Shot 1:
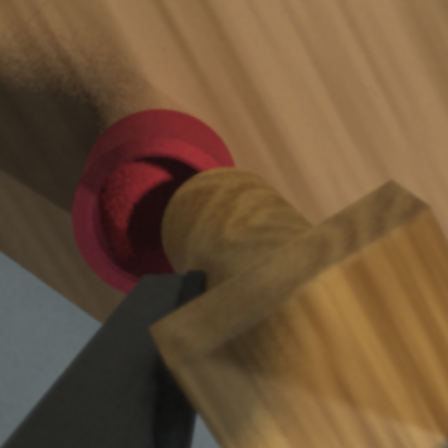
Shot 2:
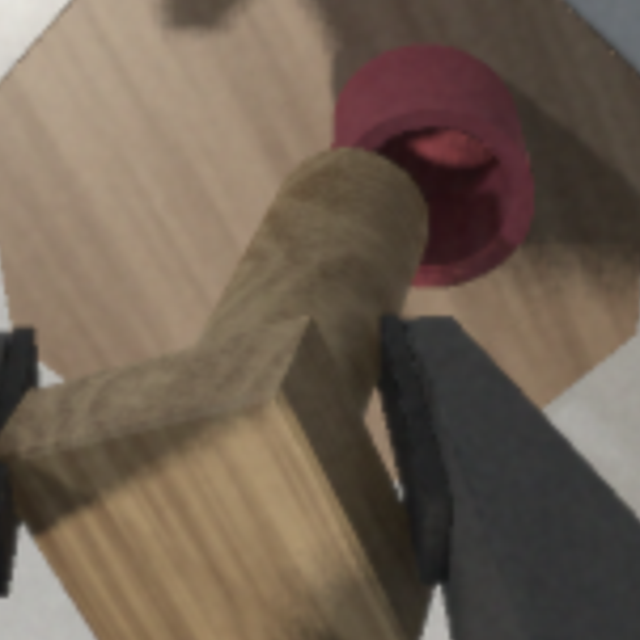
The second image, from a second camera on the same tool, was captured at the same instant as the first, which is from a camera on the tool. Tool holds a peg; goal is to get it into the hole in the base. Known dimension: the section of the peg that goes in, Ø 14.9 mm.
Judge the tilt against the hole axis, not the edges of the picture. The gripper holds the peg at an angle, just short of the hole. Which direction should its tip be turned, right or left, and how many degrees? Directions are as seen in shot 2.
Left, 12 degrees

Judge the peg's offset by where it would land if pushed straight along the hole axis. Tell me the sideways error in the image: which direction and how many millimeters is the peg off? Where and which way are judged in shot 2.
Left, 8 mm
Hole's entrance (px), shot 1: (156, 220)
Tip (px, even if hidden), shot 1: (220, 224)
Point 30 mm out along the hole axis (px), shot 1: (146, 308)
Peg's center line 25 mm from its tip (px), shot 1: (276, 293)
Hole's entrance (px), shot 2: (433, 201)
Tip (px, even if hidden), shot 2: (356, 208)
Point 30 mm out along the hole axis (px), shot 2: (450, 376)
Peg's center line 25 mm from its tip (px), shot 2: (295, 346)
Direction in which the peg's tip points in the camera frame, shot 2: [0.33, -0.56, 0.76]
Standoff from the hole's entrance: 0.002 m
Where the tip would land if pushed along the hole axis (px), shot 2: (356, 197)
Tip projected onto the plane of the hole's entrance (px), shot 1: (220, 219)

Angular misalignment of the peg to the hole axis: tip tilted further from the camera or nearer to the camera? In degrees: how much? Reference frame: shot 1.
1° further
